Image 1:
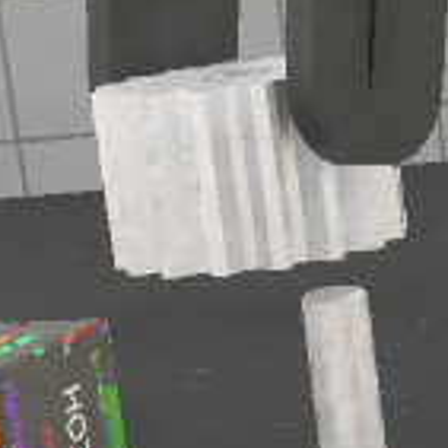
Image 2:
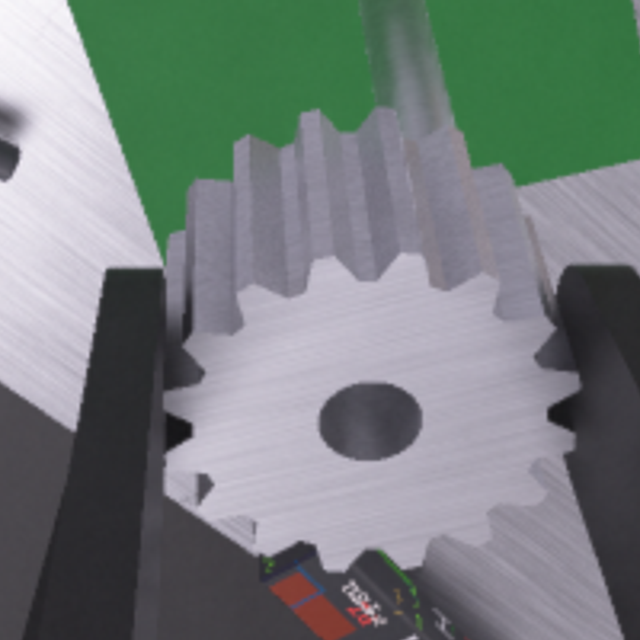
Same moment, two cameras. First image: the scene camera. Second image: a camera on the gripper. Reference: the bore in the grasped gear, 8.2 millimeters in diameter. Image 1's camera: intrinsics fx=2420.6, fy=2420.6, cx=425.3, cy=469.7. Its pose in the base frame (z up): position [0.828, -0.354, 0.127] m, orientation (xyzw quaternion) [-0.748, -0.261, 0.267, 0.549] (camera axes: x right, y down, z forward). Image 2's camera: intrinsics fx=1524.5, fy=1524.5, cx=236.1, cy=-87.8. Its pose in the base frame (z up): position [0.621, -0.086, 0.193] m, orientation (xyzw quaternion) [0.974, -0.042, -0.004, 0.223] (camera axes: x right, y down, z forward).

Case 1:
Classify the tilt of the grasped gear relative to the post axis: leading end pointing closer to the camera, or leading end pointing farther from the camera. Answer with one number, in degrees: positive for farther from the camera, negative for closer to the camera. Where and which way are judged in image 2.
0

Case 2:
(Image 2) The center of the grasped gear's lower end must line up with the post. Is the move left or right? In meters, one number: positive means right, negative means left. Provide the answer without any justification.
0.008

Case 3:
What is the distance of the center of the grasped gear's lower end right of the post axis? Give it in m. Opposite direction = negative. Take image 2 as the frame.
-0.008

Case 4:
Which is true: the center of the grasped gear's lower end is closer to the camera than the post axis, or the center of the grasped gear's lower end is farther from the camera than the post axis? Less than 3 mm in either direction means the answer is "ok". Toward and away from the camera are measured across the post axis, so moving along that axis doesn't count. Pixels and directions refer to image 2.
ok

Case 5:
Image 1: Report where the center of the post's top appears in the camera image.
(333, 291)

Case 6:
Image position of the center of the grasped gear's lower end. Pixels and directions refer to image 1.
(262, 247)

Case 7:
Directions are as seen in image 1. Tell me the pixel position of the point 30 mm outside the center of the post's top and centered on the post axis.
(299, 20)

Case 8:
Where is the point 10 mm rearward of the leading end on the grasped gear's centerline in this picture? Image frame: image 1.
(250, 159)

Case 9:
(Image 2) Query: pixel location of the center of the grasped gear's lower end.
(350, 261)

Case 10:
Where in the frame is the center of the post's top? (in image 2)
(431, 195)

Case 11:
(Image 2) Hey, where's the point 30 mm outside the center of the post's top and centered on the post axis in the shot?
(482, 439)

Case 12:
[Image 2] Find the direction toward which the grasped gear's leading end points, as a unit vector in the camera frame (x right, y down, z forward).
[-0.01, -0.44, 0.90]

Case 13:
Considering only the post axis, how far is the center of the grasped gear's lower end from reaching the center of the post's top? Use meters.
0.005 m

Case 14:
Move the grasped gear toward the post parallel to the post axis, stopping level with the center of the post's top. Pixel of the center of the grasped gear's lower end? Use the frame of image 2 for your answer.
(346, 225)

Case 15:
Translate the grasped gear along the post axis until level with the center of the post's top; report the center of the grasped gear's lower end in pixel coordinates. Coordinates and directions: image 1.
(268, 292)

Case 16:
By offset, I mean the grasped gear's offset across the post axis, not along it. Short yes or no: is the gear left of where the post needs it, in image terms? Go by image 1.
Yes

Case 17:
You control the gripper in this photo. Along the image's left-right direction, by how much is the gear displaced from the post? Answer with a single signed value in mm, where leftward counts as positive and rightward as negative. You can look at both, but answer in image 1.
+7 mm

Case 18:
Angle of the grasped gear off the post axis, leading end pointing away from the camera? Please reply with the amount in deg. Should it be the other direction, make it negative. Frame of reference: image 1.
0
